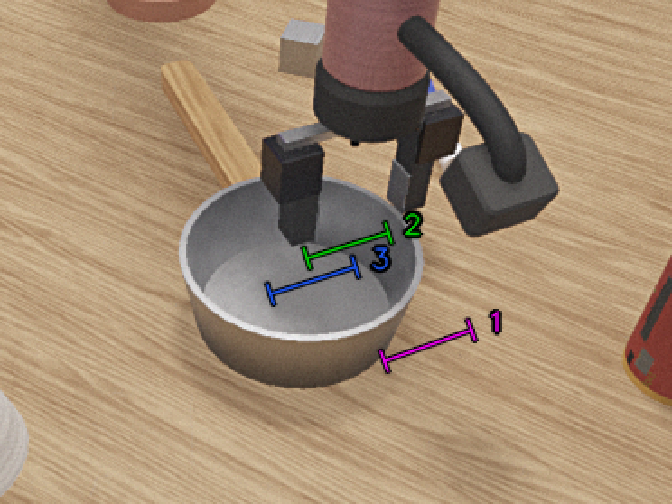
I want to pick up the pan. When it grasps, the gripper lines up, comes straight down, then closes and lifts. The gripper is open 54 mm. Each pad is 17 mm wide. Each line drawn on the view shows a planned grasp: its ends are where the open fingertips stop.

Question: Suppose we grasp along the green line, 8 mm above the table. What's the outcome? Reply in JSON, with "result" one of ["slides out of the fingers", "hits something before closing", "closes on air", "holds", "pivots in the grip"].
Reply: {"result": "pivots in the grip"}
